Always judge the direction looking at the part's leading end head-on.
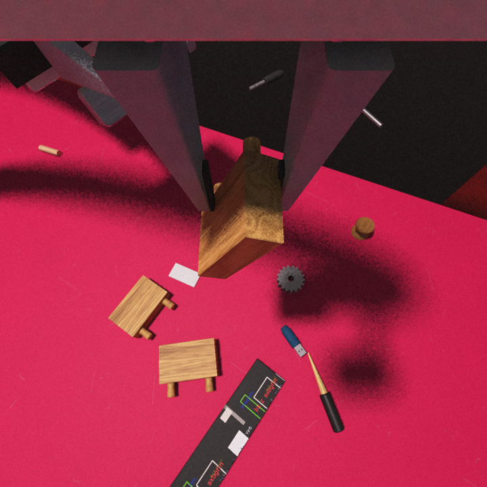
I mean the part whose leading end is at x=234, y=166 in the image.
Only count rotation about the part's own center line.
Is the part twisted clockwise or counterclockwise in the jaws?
Counterclockwise
